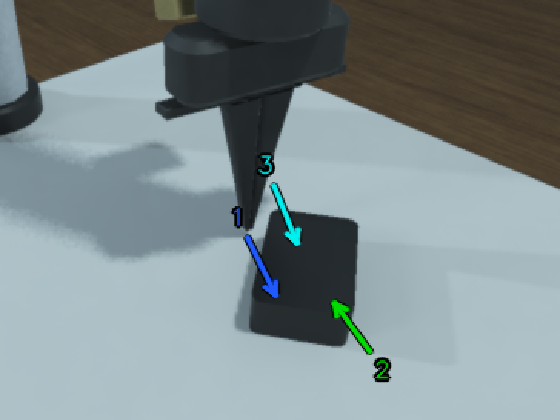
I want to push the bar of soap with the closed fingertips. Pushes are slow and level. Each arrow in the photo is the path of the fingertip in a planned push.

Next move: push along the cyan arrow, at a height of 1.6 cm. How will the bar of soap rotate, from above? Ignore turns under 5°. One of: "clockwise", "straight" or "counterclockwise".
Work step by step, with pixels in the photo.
The push goes from [273, 185] to [297, 242].
In the photo, it goes mostly down.
The center of mass is at [306, 273]. Projected to the push's height, it's at [306, 268].
The push's line passes through the center of mass.
Pushing down, through the center of mass, slides it with almost no turn.
Answer: straight
